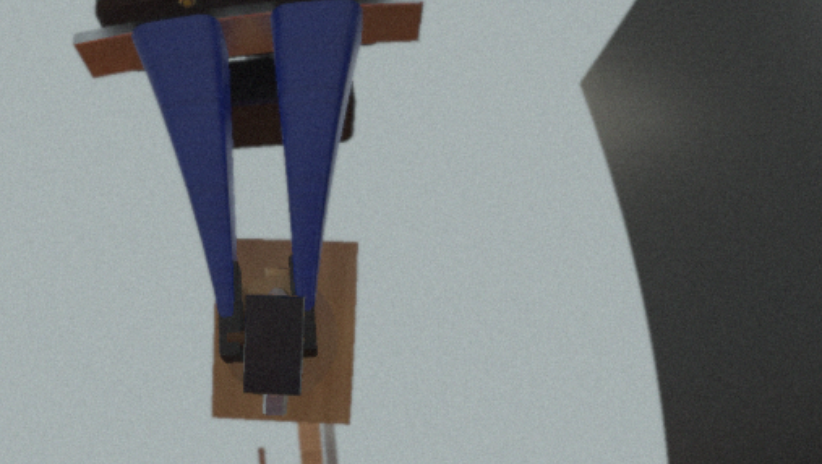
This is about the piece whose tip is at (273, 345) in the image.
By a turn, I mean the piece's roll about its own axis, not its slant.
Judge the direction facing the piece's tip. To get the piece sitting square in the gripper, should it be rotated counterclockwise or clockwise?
counterclockwise

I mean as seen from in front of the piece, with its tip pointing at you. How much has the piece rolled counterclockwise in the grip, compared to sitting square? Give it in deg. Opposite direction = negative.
-6.5
